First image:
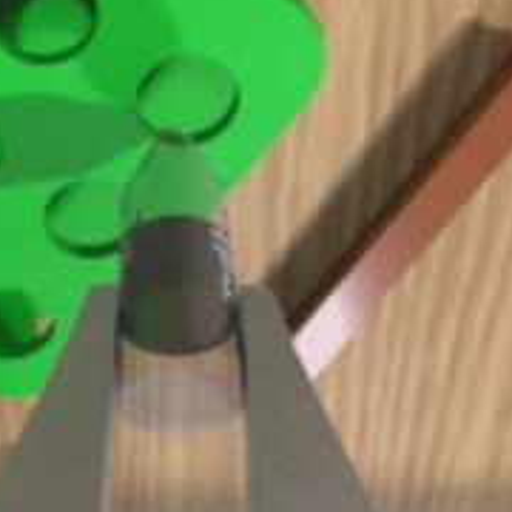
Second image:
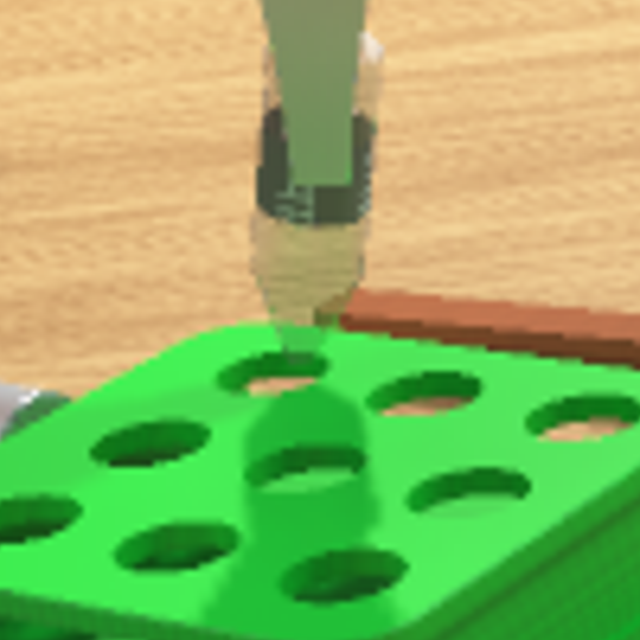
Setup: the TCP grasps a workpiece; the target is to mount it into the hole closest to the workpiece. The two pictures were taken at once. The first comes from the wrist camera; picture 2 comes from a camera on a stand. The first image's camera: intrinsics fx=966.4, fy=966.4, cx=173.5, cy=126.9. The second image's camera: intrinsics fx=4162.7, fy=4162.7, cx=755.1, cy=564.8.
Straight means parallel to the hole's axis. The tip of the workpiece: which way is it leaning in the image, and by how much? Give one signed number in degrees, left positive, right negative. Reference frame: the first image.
-7°
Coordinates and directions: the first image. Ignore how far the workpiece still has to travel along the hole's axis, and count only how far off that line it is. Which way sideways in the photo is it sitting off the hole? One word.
left
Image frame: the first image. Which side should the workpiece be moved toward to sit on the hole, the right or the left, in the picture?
right
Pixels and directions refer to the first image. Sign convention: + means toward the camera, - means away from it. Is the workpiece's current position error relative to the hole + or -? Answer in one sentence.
The error is -.
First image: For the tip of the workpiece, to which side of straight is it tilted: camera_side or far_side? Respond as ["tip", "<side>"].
["tip", "camera_side"]
